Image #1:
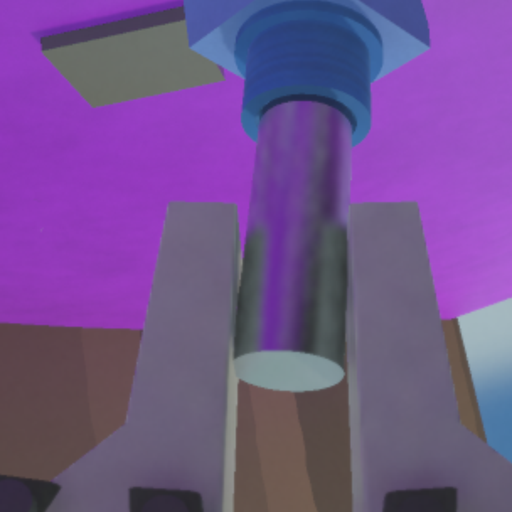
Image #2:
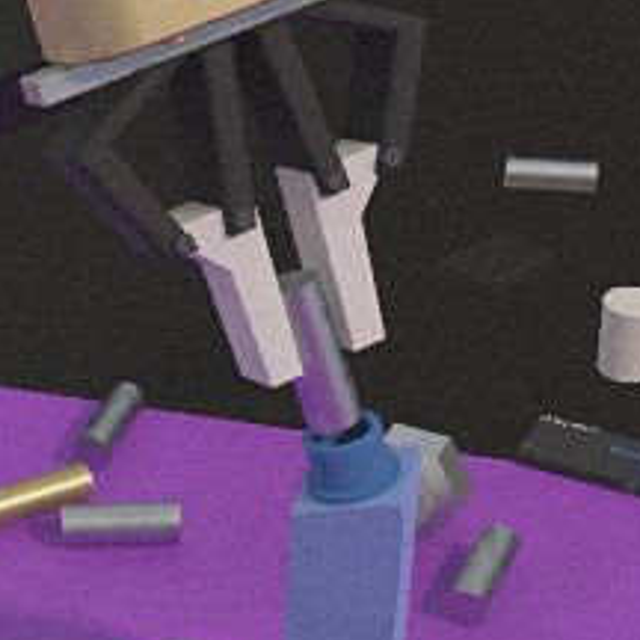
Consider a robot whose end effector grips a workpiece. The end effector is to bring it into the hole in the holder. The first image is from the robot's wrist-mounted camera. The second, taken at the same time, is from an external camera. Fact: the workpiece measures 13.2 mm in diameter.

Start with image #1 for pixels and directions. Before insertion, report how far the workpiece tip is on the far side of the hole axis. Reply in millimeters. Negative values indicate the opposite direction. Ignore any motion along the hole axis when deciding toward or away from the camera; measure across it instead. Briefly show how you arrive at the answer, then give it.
Image #1: tip at (305, 130), hole at (305, 123)
Image #2: tip at (335, 420), hole at (341, 430)
Let g be the gap along the axis, d the offset away from image #1's camera, and s the offset to the right in image #1
s ≈ -0.1 mm
In image #1 it looks 1.0 mm out along the axis: 0.83 g + 0.56 d = 1.0
In image #2 it looks 2.6 mm out along the axis: 0.88 g - 0.43 d + 0.19 s = 2.6
Solving: g = 2.2 mm, d = -1.5 mm
=> -1.5
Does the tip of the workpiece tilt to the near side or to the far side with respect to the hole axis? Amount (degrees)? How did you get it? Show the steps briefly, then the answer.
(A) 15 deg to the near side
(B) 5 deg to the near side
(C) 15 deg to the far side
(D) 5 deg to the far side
If it were straight, the workpiece would be seen about 57° from end-on
It's seen about 52° from end-on
Its back end leans 57 - 52 = 5° to the near side, so its tip points to the far side
=> D
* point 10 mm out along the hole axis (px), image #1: (303, 183)
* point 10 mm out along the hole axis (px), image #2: (331, 393)
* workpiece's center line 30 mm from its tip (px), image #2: (298, 306)
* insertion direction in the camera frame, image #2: [0.28, 0.84, 0.46]
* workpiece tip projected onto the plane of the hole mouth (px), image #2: (338, 428)
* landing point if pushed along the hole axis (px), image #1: (305, 117)
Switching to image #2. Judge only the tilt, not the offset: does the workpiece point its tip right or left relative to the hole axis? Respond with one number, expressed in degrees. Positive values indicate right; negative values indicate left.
+3
